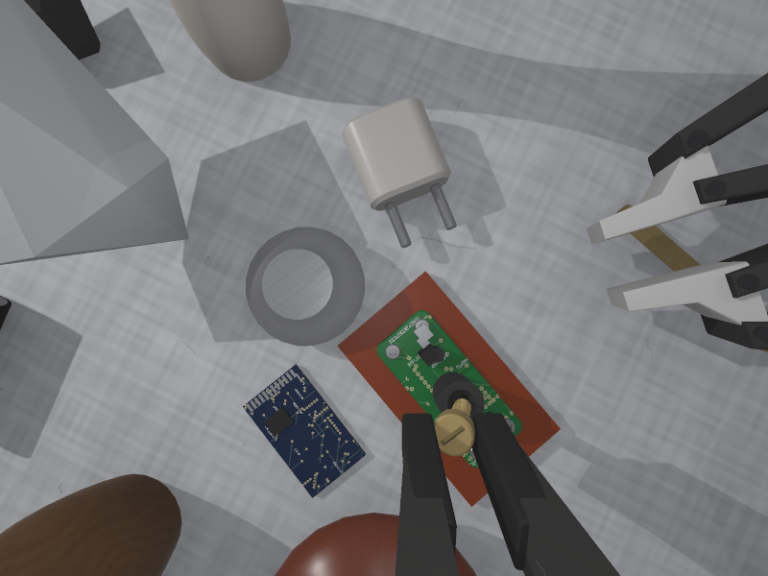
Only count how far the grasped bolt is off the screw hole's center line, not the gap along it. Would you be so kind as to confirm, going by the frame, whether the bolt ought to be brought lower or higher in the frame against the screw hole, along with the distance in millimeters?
Higher, 0.7 mm

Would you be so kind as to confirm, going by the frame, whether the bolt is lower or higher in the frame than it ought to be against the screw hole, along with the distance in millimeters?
Lower, 0.7 mm

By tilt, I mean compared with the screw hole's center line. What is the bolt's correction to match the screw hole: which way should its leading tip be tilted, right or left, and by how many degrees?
Left, 18 degrees

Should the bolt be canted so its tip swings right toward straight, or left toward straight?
Left

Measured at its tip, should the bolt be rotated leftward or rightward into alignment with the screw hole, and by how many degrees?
Leftward, 18°
